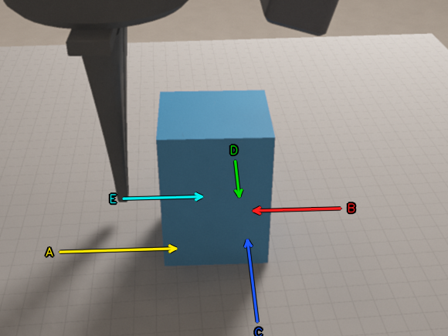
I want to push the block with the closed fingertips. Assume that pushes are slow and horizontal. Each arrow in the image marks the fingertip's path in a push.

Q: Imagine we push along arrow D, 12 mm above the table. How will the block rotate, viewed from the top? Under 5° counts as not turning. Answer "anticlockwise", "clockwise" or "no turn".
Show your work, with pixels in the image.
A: The push goes from (235, 161) to (239, 196).
In the image, it goes mostly down.
The center of mass is at (214, 178). Projected to the push's height, it's at (214, 214).
The push's line passes right of the center of mass.
Pushing down, right of the center of mass, turns it clockwise.
Answer: clockwise
